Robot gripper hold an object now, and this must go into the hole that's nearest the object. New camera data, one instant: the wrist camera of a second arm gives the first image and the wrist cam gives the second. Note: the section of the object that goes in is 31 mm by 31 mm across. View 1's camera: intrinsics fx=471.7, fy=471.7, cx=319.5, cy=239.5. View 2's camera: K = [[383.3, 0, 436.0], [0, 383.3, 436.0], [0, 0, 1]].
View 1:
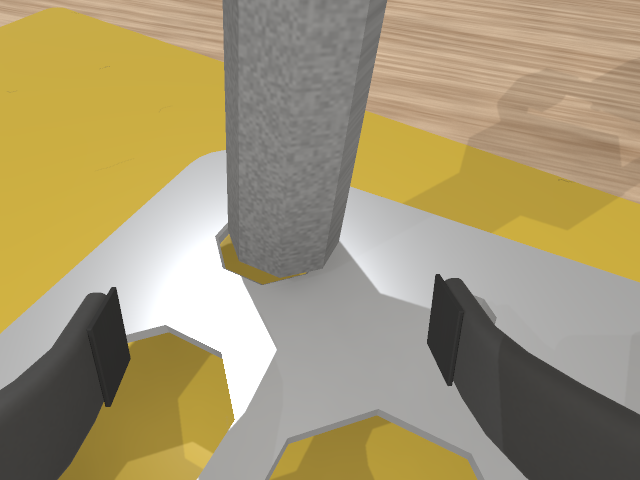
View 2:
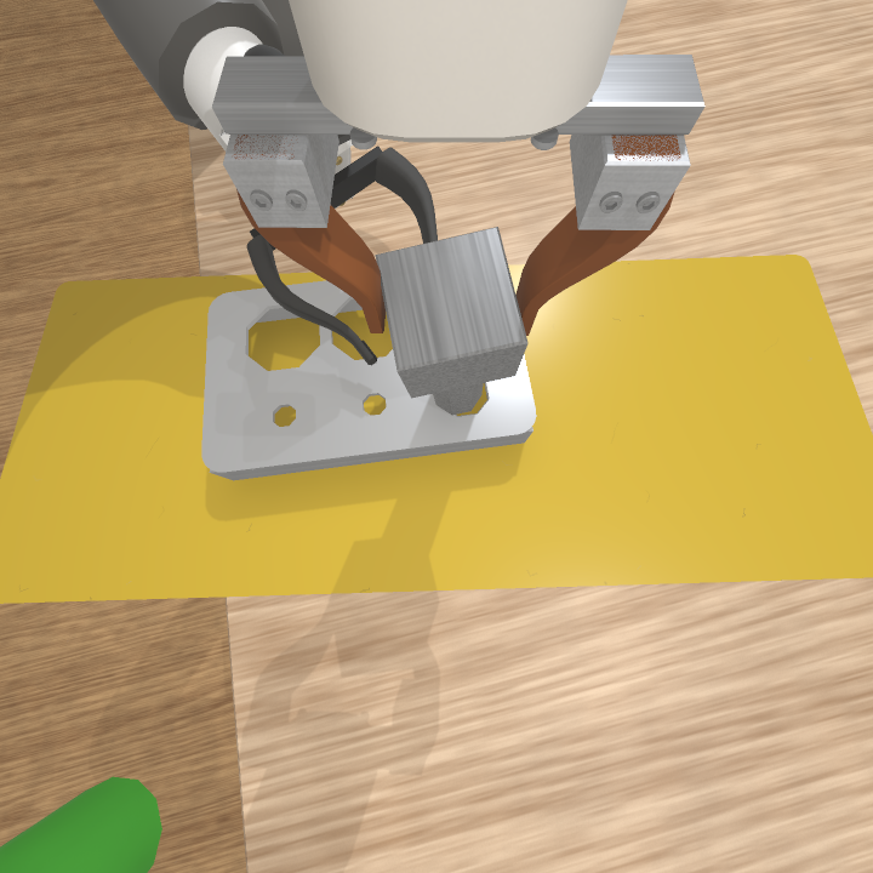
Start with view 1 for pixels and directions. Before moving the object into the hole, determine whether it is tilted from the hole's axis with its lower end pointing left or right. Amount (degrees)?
Left, 7 degrees
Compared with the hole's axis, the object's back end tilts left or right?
Right
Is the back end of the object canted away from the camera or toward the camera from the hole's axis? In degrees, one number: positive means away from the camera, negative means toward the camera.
+3
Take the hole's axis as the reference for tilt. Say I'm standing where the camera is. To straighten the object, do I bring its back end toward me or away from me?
Toward
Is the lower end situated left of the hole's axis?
No
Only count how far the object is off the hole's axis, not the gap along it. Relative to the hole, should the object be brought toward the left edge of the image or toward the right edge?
It should be brought toward the left edge.
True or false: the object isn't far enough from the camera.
True
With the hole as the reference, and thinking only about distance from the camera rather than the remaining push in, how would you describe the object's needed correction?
Further from the camera
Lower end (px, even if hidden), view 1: (283, 239)
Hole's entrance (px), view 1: (271, 239)
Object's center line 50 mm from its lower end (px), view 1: (297, 83)
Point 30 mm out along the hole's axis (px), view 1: (262, 162)
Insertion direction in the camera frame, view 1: [0.00, 0.68, 0.74]
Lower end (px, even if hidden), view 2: (456, 391)
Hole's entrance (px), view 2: (463, 392)
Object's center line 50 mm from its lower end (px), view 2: (454, 366)
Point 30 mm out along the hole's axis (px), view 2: (466, 373)
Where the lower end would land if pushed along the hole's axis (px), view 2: (456, 393)
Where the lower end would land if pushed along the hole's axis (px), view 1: (284, 245)
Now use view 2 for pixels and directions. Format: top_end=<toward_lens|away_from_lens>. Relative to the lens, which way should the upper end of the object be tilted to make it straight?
top_end=away_from_lens
